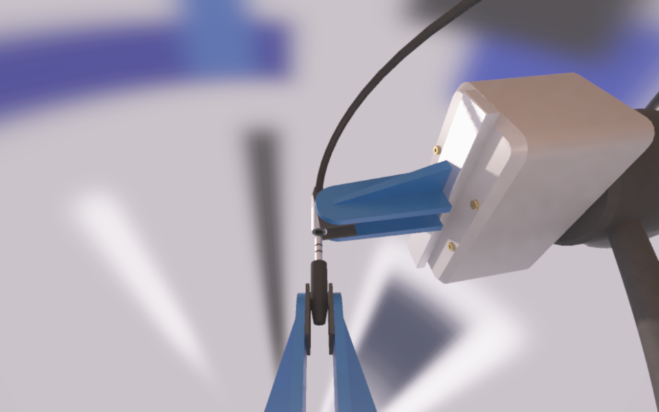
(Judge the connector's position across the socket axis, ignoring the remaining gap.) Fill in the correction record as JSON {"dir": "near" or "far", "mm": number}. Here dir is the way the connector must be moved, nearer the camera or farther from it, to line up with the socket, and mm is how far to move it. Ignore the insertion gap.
{"dir": "far", "mm": 2.8}
